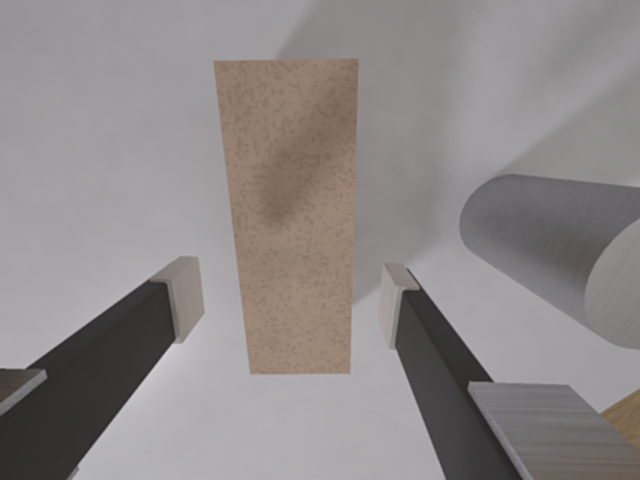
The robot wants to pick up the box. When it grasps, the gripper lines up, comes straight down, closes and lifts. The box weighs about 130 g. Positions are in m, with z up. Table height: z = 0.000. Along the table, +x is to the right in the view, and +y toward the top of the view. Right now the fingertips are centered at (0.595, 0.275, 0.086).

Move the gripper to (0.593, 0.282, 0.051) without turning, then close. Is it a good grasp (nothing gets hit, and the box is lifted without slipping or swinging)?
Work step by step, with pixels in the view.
Open fingertips: (225, 241) and (362, 245)
Their height above the table: 0.051 m
Way in: clear.
The fingers overlap it by 0.008 m from their tips.
Width at the pads: 0.057 m
Once gripped, the pads press on it head-on.
Weight: about 130 g
Center of mass: (299, 229), 0.003 m horizontally from the middle of where it's gripped
The pads can hold that.
Answer: Yes
